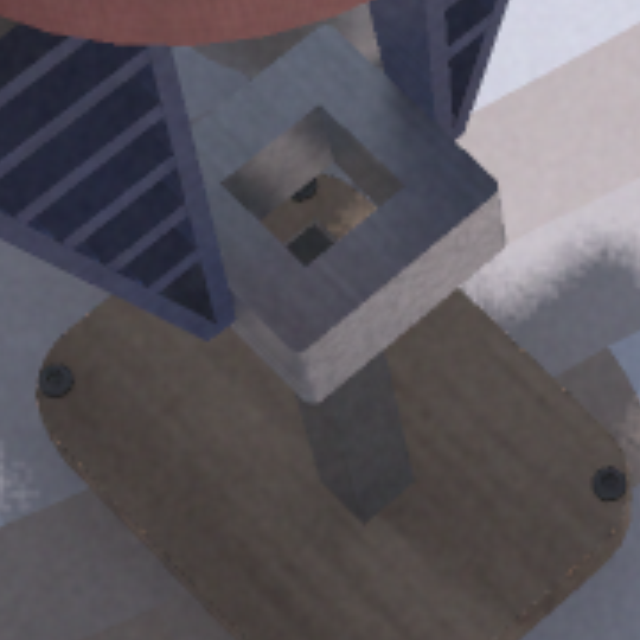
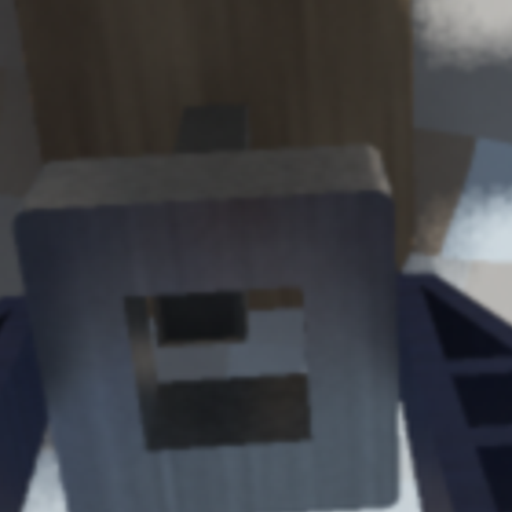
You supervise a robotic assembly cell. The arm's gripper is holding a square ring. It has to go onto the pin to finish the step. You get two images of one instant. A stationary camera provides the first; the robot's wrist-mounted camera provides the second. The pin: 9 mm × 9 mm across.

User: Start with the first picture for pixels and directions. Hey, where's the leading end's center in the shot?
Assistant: x=326, y=241
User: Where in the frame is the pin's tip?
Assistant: x=310, y=261
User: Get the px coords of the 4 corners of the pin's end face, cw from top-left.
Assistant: x=267, y=261, x=313, y=223, x=353, y=262, x=307, y=299
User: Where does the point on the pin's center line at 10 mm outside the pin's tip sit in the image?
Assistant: x=300, y=221
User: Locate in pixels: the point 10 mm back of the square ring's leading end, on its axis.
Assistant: x=316, y=200
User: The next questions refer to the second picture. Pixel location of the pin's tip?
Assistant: x=197, y=307
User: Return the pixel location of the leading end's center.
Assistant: x=225, y=308
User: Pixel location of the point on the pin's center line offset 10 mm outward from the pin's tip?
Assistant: x=191, y=351
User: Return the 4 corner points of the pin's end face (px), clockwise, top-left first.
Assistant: x=156, y=275, x=230, y=271, x=237, y=338, x=165, y=342
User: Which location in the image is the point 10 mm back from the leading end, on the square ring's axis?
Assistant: x=222, y=353
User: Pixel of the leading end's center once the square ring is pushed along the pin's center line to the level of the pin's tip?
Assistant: x=226, y=304
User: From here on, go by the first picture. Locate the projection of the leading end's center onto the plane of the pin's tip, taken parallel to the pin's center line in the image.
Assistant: x=327, y=245
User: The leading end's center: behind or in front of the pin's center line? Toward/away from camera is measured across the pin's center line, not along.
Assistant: behind
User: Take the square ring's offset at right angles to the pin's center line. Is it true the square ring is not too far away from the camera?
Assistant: No
